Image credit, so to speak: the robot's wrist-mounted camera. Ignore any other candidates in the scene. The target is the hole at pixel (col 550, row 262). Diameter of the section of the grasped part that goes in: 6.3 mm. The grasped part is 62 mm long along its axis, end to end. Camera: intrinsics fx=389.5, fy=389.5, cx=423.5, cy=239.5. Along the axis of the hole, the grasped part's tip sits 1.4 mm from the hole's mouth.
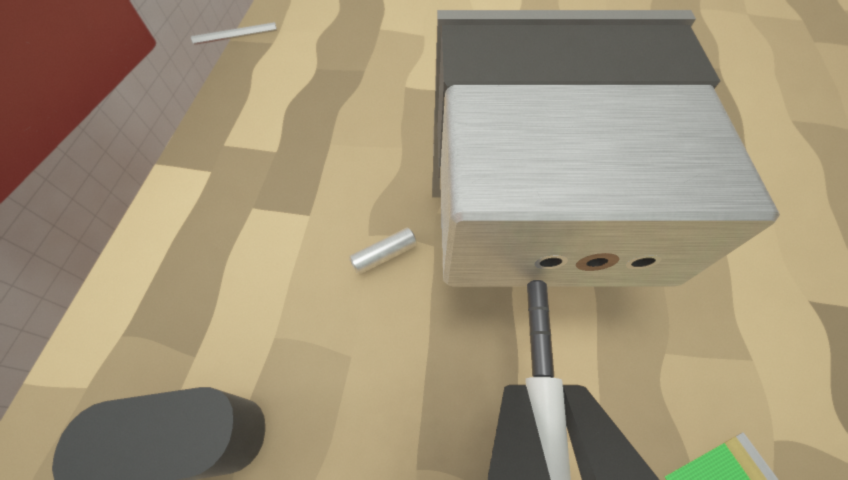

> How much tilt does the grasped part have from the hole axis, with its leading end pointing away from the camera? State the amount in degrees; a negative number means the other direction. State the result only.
-3
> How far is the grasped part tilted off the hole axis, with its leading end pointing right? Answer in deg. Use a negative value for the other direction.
4
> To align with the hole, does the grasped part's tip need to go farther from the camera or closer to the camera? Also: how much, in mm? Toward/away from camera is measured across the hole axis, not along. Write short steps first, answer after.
Leading end at (536, 282), hole at (550, 262)
Gap along the axis ≈ 1.4 mm
Pushed straight in, it lands at (536, 278)
Its miss has a component of 13.8 px farther from the camera
Scale that way ≈ 1.27 px/mm
Offset = 13.8 / 1.27 = 10.9 mm
Answer: closer, 10.9 mm
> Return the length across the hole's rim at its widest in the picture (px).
23 px
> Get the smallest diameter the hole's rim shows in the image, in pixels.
9 px
